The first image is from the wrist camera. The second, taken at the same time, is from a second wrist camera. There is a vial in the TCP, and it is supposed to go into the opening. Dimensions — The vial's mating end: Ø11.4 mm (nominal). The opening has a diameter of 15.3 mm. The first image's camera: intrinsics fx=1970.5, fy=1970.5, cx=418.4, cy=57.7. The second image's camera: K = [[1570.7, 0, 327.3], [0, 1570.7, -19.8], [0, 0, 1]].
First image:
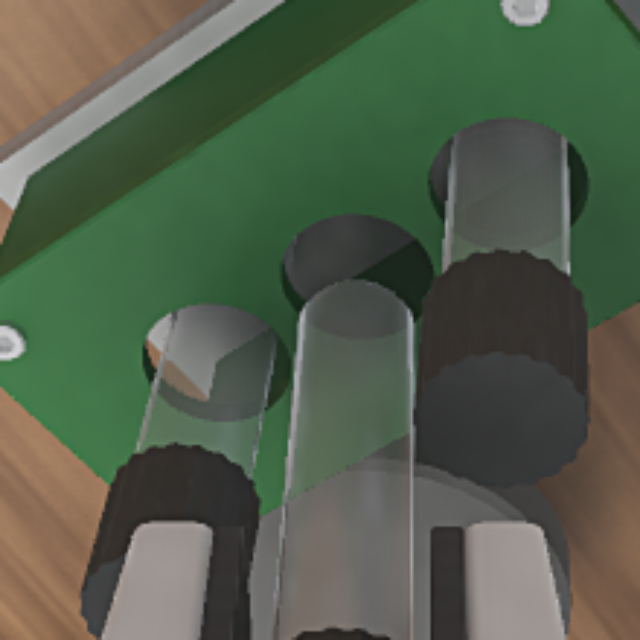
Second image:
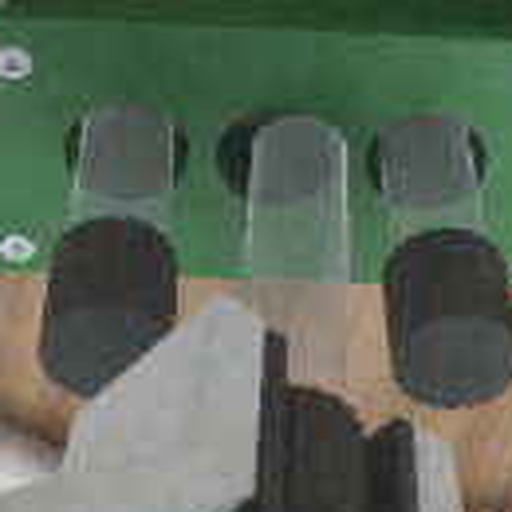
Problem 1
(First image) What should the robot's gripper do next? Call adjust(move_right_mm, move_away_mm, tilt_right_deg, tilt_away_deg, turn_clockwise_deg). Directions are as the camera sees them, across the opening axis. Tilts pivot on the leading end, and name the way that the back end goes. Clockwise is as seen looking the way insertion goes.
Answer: adjust(-0.5, -4.0, -3, 1, 0)
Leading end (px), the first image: (356, 322)
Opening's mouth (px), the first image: (357, 277)
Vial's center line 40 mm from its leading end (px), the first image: (343, 626)
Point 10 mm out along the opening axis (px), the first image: (348, 341)
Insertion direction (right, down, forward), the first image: [0.06, -0.50, 0.86]
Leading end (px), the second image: (299, 148)
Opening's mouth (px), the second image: (277, 157)
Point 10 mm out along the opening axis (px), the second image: (278, 210)
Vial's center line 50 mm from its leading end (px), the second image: (291, 463)
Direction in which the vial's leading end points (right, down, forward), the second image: [0.00, -0.50, 0.86]
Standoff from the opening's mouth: 1.9 mm
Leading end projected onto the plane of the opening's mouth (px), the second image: (299, 138)
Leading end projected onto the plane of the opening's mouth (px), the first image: (358, 310)
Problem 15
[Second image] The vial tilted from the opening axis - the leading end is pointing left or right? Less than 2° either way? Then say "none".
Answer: Right
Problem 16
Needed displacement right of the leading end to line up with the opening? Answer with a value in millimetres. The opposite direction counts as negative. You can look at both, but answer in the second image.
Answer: -2.8
